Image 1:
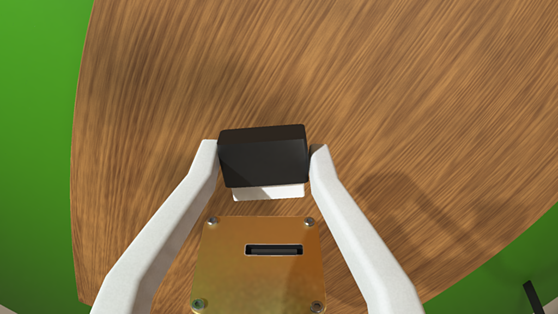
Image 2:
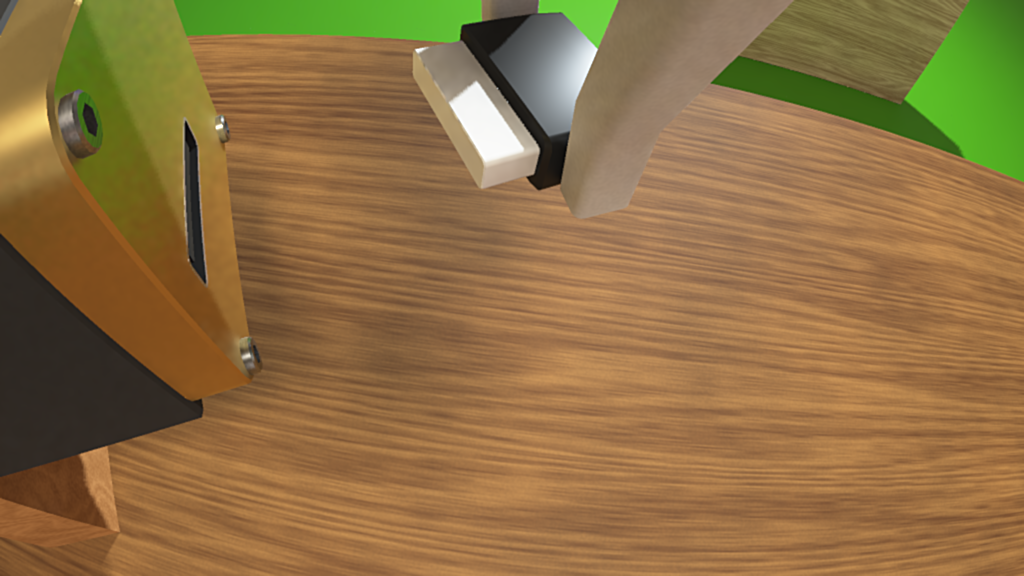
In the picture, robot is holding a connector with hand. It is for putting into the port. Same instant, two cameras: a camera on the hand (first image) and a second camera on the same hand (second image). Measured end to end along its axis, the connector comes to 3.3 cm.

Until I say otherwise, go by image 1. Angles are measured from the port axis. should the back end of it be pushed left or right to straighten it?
right
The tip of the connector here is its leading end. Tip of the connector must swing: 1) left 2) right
1
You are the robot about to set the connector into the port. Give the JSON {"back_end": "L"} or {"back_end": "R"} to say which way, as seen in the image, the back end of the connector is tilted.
{"back_end": "L"}
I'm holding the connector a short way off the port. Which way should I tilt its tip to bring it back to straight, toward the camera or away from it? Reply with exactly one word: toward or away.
away
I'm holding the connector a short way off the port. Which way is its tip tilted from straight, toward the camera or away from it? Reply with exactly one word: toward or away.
toward
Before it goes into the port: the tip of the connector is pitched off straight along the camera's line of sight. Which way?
Toward the lens
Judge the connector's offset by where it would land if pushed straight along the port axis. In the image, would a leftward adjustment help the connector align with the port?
No
